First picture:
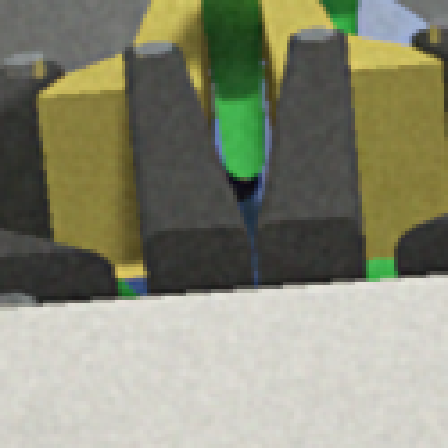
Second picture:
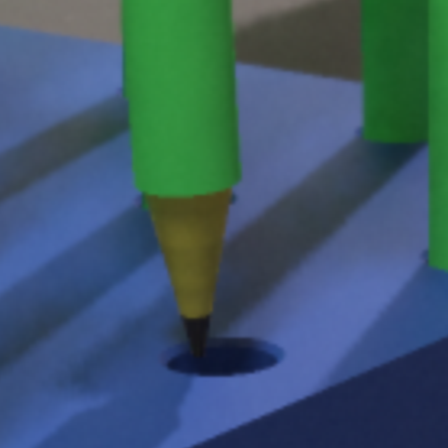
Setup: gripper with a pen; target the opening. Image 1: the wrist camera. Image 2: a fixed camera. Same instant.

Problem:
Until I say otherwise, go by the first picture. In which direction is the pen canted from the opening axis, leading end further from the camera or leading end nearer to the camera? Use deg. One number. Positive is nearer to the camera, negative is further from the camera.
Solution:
1
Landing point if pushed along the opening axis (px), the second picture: (198, 357)
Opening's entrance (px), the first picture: (238, 179)
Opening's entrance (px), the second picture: (222, 356)
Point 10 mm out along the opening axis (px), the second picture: (220, 233)
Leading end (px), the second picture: (198, 355)
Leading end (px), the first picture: (246, 178)
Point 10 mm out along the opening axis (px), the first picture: (234, 166)
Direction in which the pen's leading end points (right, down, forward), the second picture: [0.02, 0.97, 0.24]
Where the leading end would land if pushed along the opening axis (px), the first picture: (246, 179)
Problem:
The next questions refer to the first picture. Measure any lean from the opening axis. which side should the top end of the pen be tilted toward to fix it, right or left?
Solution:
left
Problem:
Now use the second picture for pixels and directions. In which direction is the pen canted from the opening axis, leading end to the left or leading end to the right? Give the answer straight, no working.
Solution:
Right
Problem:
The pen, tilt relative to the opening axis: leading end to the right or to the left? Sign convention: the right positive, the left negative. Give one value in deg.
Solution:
2
